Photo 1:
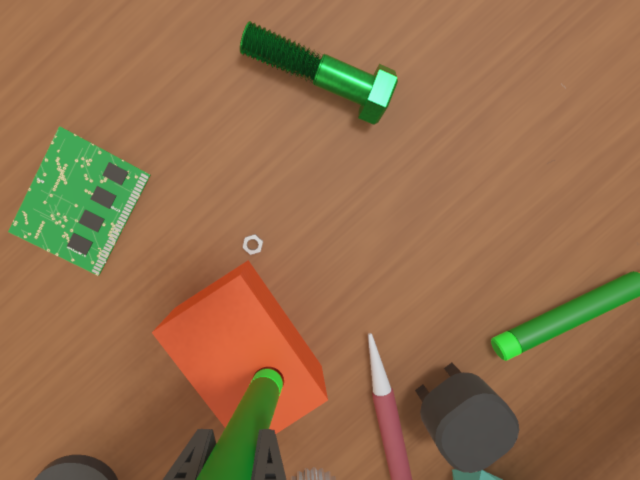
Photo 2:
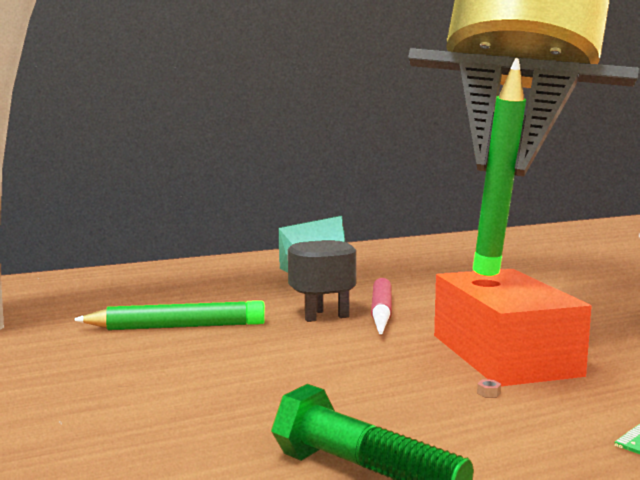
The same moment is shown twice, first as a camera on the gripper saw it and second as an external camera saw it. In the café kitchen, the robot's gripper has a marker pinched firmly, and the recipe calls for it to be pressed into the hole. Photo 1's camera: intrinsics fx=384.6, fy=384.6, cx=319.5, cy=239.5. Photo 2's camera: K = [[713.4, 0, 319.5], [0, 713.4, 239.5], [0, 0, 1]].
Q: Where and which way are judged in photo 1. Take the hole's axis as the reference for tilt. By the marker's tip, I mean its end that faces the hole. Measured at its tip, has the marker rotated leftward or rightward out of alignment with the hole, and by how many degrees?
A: Rightward, 7°
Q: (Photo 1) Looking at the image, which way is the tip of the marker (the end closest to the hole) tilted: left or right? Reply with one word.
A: right
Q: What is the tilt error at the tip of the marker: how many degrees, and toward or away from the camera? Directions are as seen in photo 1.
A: 8° away from the camera
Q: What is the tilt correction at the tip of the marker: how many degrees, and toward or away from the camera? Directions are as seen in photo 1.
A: 8° toward the camera
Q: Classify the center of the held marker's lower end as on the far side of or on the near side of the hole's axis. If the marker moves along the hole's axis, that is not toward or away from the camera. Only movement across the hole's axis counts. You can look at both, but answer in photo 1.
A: Near side
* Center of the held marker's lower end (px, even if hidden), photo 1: [267, 383]
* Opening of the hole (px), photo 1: [268, 381]
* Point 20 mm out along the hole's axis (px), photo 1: [265, 404]
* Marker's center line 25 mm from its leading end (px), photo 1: [257, 406]
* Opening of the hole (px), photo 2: [486, 283]
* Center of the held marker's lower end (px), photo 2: [485, 271]
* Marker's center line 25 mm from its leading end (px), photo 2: [492, 228]
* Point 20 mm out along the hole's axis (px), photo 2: [487, 247]
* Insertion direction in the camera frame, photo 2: [0.00, 0.98, 0.21]
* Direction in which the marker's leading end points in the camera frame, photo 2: [-0.05, 0.93, 0.37]
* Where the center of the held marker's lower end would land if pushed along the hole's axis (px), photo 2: [485, 284]
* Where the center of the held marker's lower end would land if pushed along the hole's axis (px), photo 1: [268, 376]
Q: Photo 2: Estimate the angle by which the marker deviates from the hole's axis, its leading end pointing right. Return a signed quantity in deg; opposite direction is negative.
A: -5
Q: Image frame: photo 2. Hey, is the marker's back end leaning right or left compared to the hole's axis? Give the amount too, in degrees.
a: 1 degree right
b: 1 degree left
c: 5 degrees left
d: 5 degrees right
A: d
